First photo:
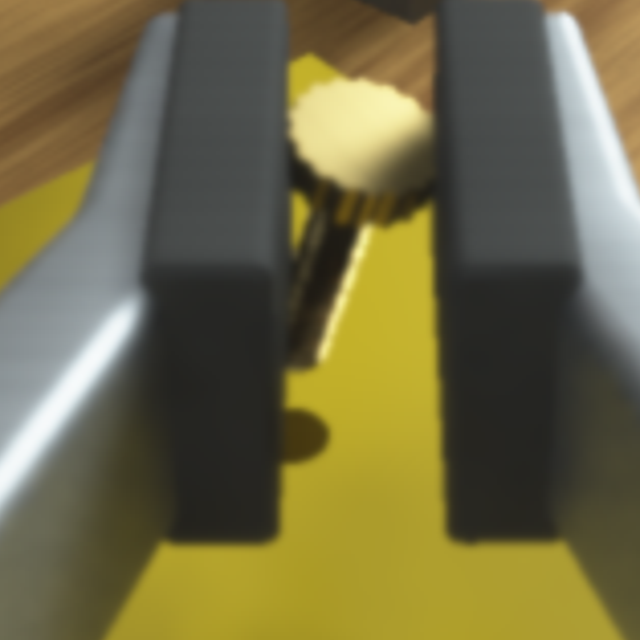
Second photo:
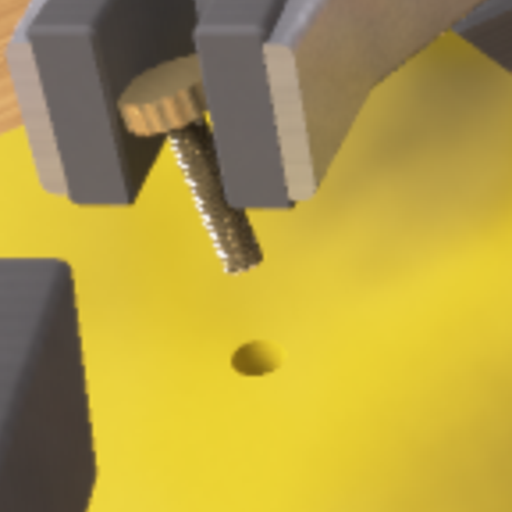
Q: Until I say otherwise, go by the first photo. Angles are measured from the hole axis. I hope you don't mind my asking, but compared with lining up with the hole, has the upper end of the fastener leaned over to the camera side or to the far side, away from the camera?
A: Camera side
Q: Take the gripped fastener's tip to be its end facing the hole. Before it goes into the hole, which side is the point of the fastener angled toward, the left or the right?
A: It's angled toward the left.
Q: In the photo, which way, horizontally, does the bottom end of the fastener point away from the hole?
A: Left
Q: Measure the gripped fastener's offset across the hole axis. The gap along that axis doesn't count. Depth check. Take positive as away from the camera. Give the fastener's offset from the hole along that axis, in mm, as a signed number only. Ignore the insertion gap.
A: -2.1
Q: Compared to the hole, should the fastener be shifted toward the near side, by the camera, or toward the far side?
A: Toward the far side, 2.1 mm.
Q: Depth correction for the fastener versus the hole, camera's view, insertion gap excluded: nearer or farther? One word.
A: farther
